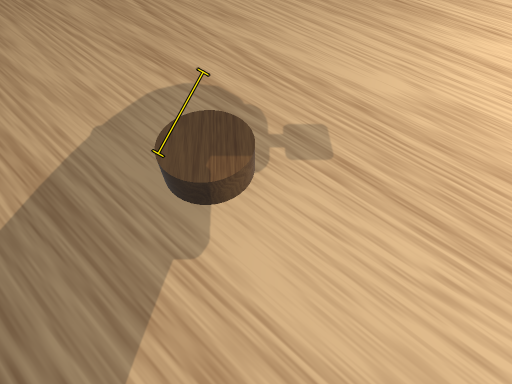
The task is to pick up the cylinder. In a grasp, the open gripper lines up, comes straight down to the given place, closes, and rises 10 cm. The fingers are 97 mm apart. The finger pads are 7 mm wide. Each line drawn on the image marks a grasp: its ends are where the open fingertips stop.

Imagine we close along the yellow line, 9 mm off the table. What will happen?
A finger hits the cylinder on the way in.

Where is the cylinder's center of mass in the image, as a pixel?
[207, 155]
